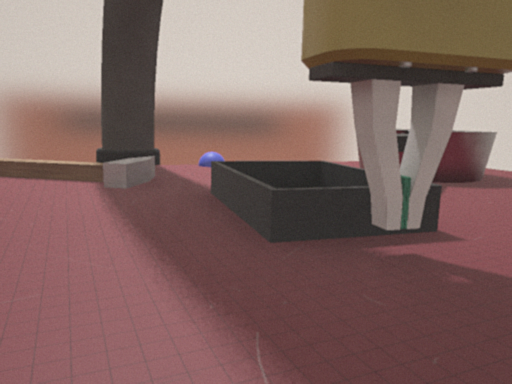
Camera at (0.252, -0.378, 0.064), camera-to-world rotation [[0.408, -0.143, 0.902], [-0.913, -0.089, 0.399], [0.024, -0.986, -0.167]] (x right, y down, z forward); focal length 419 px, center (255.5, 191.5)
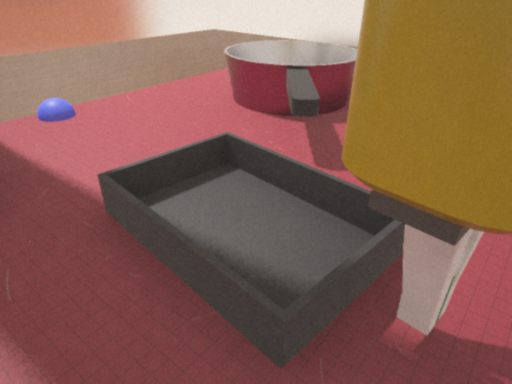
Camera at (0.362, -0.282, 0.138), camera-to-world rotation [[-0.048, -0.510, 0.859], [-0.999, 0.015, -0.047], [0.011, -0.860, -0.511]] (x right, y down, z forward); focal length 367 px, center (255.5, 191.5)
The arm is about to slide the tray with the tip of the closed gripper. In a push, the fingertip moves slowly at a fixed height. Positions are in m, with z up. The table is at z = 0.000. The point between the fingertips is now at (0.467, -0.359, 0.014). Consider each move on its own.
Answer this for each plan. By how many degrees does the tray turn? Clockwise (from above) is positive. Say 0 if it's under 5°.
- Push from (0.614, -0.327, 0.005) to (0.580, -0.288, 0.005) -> -13
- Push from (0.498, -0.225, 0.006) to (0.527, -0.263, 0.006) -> 0
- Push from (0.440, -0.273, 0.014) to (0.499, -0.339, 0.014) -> -34
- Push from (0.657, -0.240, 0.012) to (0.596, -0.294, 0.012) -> 12
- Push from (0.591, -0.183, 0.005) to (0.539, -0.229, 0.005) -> -15
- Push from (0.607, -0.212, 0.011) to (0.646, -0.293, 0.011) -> 11
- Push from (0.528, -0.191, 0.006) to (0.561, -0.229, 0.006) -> 15
